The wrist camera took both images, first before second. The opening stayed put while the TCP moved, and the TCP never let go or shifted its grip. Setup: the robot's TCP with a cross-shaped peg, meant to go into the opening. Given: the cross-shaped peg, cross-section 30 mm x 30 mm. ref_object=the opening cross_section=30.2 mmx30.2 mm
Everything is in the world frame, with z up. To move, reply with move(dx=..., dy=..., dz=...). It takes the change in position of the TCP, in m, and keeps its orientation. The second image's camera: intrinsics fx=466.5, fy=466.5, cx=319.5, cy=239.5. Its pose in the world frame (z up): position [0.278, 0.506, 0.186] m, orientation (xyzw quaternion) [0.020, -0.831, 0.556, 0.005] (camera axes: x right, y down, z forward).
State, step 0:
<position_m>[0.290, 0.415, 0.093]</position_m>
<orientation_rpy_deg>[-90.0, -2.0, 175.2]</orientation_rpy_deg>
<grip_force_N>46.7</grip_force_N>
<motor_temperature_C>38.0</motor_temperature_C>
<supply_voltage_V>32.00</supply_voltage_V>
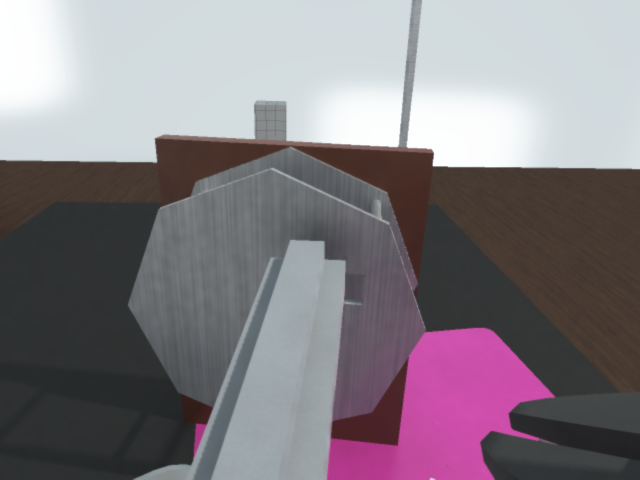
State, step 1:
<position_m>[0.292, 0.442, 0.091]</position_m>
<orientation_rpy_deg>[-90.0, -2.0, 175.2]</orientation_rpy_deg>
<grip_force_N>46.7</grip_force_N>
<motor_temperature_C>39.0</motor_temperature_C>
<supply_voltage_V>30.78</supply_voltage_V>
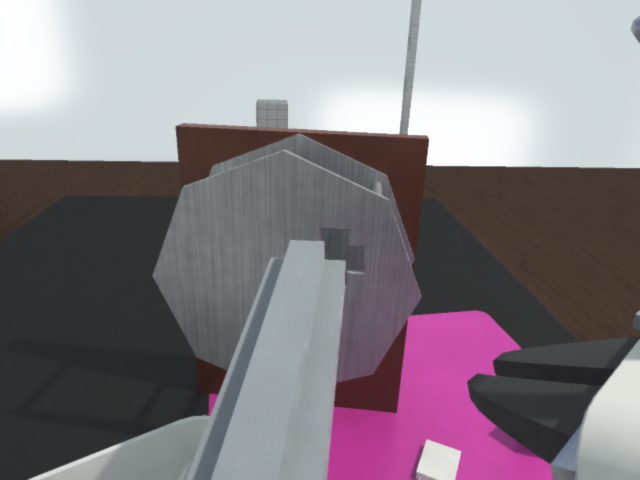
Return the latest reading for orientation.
[-90.0, -2.0, 175.2]
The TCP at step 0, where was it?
[0.290, 0.415, 0.093]
